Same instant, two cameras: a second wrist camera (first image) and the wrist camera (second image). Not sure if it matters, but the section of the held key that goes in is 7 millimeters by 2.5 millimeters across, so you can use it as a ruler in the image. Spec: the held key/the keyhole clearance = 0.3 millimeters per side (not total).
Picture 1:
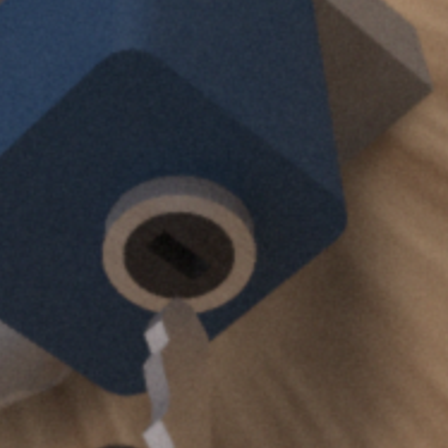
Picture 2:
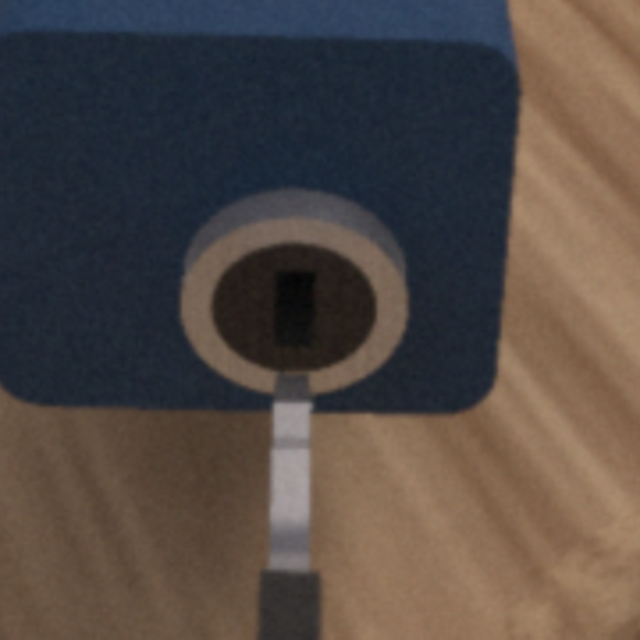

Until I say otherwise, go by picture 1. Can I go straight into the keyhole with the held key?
Yes. It's lined up and straight, so guide it straight in.
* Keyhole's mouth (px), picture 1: (178,256)
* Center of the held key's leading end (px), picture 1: (176,307)
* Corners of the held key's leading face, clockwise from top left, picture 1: (161,309), (177,296), (191,305), (175,319)
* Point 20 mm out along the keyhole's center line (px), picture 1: (175,390)
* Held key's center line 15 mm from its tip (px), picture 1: (175,416)
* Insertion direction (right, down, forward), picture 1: [0.00, -0.42, 0.91]
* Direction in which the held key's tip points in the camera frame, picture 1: [-0.02, -0.43, 0.90]
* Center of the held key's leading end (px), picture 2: (292,384)
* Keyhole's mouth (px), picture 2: (294,308)
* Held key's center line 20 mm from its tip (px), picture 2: (288,611)
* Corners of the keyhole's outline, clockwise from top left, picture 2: (274,269), (315,270), (313,347), (272,346)
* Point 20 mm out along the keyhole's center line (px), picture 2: (288,508)
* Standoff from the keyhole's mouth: 8.5 mm
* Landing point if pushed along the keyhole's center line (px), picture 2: (294,306)
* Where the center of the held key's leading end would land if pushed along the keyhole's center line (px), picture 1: (177,255)

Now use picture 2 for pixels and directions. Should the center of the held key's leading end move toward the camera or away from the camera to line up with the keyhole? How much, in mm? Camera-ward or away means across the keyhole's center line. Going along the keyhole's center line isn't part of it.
Away, 0.2 mm
